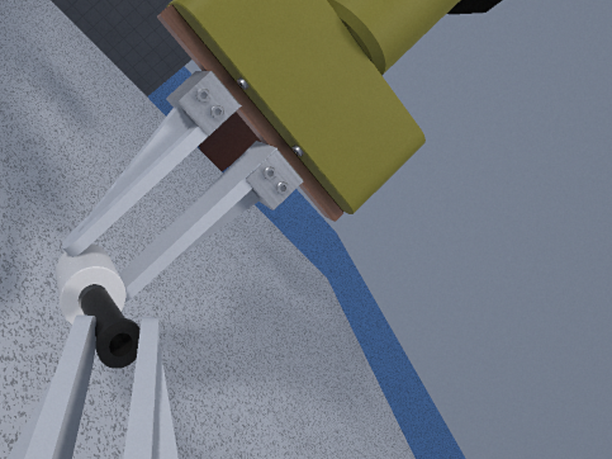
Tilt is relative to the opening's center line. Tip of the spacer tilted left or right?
Left

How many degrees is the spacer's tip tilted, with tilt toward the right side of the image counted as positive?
-5°

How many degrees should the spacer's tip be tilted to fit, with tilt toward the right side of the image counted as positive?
5°

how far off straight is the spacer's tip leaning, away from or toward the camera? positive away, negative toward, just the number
-2°

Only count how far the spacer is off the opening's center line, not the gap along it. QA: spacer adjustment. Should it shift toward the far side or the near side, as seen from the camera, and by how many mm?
Far side, 1.8 mm
